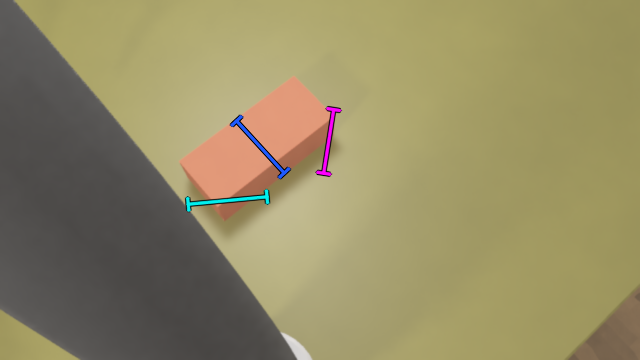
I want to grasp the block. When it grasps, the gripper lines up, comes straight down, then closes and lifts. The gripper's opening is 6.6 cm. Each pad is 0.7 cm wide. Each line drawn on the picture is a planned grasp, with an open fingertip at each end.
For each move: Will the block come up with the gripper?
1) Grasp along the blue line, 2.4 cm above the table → Yes
